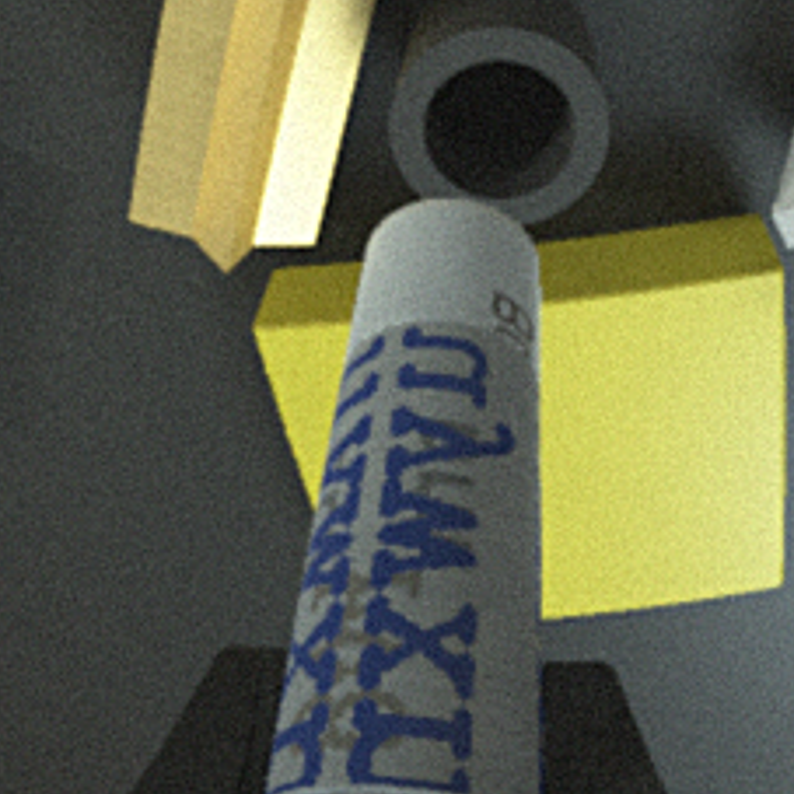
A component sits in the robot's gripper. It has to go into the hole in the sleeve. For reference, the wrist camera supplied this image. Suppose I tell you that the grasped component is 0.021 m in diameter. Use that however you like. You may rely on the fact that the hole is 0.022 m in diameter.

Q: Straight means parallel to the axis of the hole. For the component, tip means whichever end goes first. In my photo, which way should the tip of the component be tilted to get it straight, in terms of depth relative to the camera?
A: Away from the camera
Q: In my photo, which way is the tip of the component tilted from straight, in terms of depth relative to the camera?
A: Toward the camera
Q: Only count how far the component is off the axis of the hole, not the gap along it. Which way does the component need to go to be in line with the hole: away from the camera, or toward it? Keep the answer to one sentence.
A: It needs to go toward the camera.
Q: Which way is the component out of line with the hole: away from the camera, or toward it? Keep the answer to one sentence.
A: It is out of line away from the camera.
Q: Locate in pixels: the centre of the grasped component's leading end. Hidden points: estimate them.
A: [452, 265]
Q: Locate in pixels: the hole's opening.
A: [499, 131]
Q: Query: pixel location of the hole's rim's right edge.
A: [575, 136]
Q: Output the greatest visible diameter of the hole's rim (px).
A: 154 px
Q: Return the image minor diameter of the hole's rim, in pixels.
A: 138 px
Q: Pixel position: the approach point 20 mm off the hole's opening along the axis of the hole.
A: [497, 198]
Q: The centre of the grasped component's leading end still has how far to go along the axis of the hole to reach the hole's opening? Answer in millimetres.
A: 26.8 mm
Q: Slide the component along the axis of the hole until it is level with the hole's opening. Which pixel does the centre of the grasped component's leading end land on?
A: [462, 167]
